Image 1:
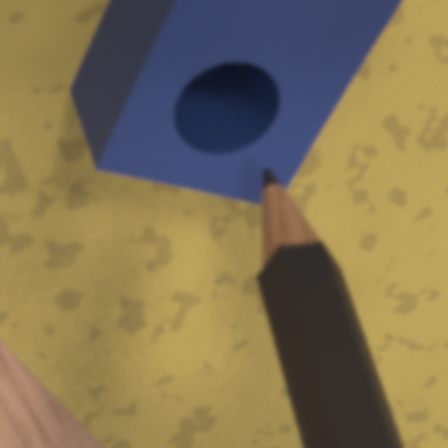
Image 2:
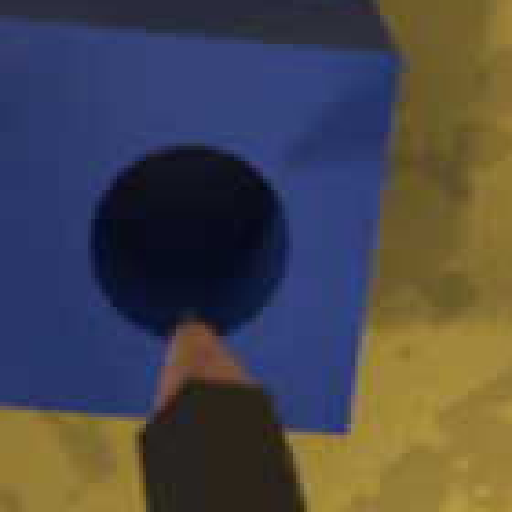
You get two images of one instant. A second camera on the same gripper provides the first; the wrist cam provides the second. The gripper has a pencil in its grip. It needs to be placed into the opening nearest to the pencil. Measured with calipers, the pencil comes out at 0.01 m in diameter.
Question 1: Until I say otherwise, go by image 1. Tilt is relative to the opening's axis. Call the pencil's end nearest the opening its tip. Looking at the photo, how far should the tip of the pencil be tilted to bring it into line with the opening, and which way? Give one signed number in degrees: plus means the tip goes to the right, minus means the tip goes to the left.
-7°
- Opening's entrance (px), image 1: x=227, y=109
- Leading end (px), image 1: x=266, y=171
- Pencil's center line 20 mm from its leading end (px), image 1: x=298, y=270
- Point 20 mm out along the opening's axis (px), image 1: x=269, y=185
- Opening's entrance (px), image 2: x=190, y=245
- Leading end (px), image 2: x=187, y=313
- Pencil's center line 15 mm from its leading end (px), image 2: x=206, y=408
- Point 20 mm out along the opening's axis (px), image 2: x=195, y=329
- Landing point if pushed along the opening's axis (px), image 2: x=183, y=242
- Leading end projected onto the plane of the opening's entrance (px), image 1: x=230, y=106

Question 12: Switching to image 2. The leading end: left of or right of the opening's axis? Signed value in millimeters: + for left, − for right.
0

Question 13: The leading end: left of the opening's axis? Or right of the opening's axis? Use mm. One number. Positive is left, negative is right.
0

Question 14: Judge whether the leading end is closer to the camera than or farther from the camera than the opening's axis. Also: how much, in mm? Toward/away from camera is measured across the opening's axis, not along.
0 mm
